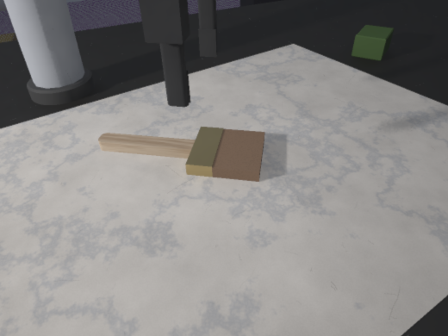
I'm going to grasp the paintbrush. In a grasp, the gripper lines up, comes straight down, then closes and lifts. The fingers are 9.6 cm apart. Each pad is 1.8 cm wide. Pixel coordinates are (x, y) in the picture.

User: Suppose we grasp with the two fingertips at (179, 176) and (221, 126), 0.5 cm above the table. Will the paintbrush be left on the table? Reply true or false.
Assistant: false
